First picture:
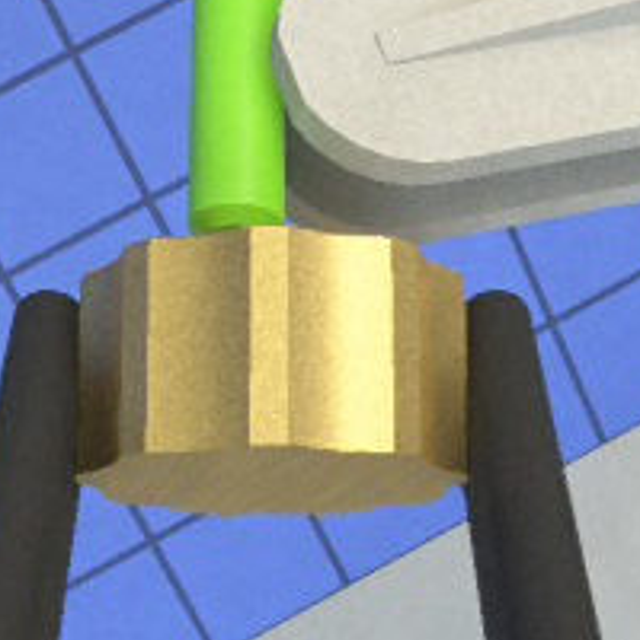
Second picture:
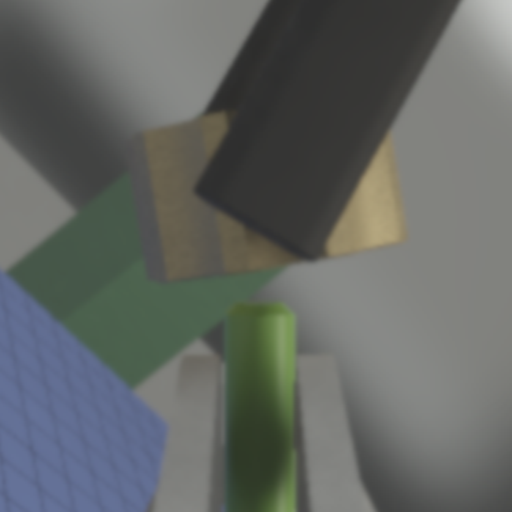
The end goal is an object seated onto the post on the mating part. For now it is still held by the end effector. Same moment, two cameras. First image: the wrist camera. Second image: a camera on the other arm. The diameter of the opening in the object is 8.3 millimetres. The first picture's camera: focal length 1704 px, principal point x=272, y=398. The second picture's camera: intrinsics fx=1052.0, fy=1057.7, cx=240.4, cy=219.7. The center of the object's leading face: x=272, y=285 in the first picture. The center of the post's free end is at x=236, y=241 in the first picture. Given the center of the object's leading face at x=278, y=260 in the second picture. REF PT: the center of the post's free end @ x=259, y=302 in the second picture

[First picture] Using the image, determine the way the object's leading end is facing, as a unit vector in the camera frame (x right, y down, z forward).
[0.00, -0.97, 0.23]

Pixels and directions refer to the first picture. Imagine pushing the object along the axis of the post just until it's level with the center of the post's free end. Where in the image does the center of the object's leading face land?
x=272, y=231

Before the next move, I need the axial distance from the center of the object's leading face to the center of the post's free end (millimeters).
4.9 mm

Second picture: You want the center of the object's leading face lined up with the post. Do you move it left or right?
Left

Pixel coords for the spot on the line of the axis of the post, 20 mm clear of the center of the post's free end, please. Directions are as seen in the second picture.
x=259, y=130

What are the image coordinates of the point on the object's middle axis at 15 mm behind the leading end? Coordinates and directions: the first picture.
x=272, y=469

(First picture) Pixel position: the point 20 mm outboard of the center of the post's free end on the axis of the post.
x=234, y=468

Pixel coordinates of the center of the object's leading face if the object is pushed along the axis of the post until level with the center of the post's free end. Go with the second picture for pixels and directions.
x=278, y=303

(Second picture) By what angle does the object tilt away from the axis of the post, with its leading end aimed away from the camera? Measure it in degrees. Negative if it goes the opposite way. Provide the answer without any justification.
2

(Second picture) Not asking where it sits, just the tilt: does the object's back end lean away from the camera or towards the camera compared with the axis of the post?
Towards

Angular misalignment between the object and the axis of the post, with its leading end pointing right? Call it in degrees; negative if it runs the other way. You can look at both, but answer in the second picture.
9

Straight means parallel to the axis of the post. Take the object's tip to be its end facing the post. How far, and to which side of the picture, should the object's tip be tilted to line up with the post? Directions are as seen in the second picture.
9° to the left

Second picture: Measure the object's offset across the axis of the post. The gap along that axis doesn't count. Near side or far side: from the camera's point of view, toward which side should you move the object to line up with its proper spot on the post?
Far side

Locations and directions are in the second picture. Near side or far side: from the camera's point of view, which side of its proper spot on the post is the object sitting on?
Near side

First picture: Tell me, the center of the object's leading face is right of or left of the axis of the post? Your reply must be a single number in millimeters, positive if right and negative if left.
2.9

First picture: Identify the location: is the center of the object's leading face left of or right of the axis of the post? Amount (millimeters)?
Right, 2.9 mm
